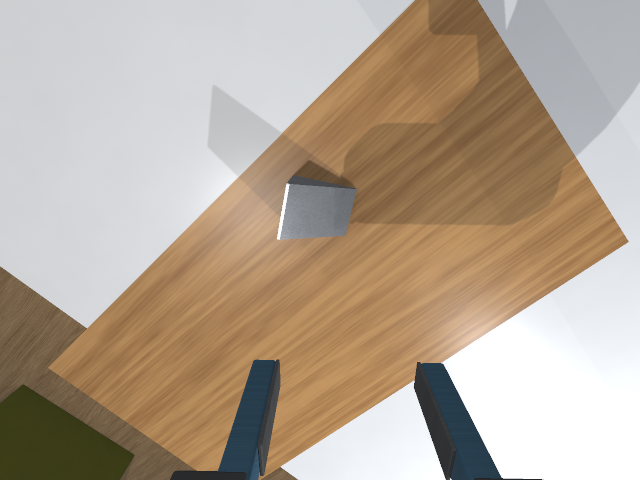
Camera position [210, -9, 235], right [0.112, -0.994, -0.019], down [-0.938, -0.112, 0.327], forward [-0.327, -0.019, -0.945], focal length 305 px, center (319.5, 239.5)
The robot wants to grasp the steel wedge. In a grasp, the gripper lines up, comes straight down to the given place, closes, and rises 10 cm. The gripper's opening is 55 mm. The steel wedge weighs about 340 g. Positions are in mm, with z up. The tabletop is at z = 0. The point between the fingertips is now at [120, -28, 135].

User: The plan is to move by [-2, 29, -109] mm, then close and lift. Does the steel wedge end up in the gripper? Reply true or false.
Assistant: false

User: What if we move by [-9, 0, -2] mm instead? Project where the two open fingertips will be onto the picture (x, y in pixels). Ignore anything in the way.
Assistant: [279, 385] and [409, 388]

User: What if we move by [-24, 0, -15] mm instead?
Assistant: [281, 388] and [395, 391]

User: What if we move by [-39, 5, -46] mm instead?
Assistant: [278, 365] and [371, 367]

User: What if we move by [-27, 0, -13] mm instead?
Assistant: [280, 396] and [395, 398]
